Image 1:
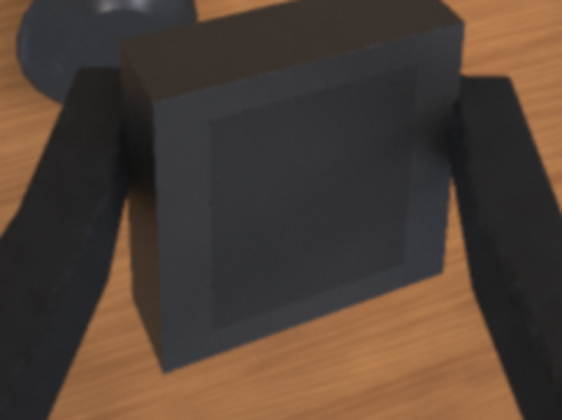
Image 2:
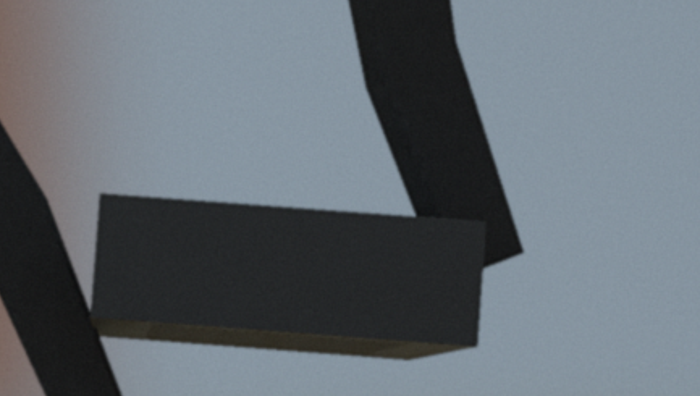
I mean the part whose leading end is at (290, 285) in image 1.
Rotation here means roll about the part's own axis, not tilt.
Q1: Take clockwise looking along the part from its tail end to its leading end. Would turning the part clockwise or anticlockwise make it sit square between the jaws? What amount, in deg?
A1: Clockwise, 25.2 degrees
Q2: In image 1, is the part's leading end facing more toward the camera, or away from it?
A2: Away
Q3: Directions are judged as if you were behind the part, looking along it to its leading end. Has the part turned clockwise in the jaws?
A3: No
